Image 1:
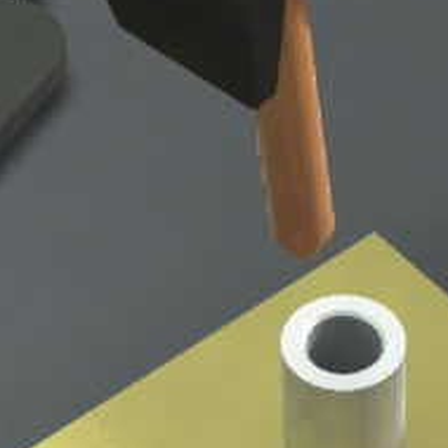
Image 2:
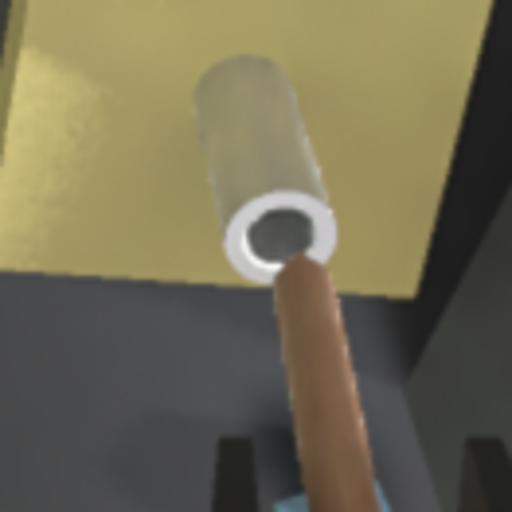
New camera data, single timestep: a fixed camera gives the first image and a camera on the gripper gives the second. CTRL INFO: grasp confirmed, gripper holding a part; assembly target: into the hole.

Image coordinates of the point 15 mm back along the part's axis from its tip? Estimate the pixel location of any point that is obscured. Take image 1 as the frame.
(289, 136)
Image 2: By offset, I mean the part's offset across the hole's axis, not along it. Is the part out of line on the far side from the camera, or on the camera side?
On the camera side, 4.1 mm.
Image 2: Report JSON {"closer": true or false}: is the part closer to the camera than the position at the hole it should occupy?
{"closer": true}
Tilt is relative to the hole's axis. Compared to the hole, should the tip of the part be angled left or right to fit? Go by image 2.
Left.
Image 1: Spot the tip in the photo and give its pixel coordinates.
(305, 251)
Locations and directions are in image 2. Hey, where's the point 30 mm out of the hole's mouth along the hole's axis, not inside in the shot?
(342, 462)
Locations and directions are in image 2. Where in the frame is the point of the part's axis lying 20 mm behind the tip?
(325, 407)
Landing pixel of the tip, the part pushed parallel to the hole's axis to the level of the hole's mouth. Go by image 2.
(281, 202)
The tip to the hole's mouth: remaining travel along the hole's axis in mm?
9.1 mm
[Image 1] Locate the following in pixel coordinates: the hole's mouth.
(343, 342)
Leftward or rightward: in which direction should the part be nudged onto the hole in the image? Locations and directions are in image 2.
Leftward
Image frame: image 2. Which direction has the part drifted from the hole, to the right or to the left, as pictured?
It has drifted to the right.
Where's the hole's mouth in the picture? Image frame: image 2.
(281, 238)
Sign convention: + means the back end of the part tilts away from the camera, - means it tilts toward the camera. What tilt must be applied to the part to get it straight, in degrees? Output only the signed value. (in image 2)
+3
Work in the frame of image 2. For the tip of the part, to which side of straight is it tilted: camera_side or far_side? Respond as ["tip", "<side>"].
["tip", "far_side"]
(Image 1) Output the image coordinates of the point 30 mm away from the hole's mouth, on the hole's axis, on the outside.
(342, 107)
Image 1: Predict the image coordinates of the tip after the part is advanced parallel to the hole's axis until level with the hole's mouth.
(306, 318)
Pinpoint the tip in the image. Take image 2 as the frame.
(298, 262)
